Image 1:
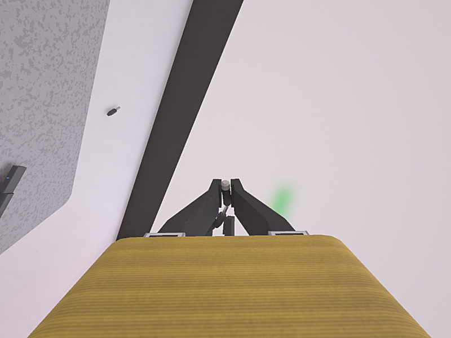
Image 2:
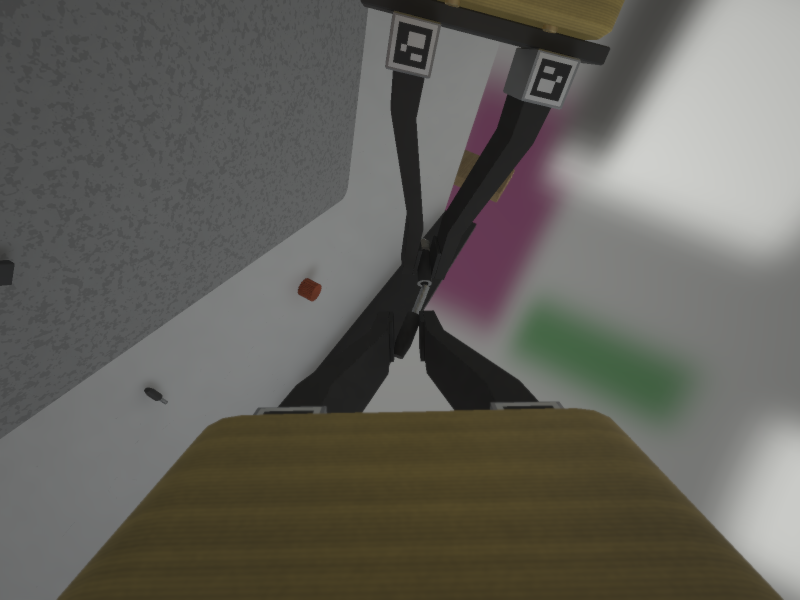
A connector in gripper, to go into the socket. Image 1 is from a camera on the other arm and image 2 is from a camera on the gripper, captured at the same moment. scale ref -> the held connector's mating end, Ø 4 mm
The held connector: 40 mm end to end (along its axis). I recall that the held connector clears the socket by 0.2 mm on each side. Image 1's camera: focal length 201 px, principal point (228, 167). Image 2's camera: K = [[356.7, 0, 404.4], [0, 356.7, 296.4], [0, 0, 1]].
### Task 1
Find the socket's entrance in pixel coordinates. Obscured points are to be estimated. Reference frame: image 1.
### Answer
(227, 202)
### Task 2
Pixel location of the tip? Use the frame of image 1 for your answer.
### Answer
(228, 205)
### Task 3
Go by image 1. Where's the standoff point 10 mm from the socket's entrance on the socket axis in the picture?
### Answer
(227, 209)
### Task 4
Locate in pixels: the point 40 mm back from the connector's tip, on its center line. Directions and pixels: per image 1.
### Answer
(216, 225)
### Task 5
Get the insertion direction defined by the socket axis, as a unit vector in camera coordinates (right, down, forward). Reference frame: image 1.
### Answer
[-0.06, -0.74, -0.67]
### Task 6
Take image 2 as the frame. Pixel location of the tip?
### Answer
(426, 285)
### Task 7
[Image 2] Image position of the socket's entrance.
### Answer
(424, 283)
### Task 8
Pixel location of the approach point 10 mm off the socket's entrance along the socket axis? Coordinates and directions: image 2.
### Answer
(425, 300)
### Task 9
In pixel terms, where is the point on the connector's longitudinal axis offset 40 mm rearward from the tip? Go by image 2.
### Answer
(398, 355)
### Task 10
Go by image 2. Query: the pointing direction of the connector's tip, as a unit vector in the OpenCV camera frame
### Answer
[0.35, -0.84, 0.42]
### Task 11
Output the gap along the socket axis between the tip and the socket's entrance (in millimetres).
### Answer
2 mm
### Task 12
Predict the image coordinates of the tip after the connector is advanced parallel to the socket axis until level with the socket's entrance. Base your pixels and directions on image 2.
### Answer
(426, 282)
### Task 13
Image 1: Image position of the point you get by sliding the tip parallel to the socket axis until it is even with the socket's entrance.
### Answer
(227, 203)
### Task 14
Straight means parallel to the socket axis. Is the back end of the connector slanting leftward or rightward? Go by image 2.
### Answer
It slants leftward.
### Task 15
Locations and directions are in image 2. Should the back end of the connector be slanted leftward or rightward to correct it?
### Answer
It should be slanted rightward.
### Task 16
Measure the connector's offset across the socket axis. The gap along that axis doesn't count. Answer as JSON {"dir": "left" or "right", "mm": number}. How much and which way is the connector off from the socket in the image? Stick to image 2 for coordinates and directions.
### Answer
{"dir": "right", "mm": 1}
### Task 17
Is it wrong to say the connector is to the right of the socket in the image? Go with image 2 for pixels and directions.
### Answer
No
